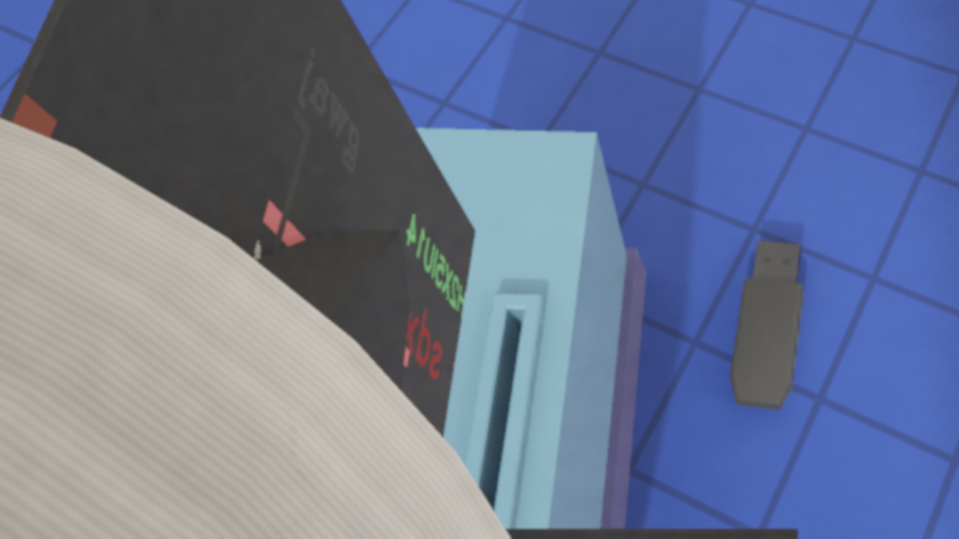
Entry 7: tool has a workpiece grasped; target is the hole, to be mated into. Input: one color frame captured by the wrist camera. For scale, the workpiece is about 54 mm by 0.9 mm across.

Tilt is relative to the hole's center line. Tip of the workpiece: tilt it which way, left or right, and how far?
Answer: 2° to the left

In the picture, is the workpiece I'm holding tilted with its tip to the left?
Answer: No

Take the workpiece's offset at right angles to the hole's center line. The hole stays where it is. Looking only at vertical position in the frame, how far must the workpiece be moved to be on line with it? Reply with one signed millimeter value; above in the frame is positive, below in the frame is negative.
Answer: +3 mm

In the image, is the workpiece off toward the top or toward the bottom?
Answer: Bottom

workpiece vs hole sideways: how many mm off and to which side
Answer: 3 mm, right

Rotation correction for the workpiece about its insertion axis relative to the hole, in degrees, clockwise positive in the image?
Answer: +2

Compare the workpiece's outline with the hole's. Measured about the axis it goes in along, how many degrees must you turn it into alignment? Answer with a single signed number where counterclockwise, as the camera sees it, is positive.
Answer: -2 degrees

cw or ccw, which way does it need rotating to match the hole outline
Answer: cw
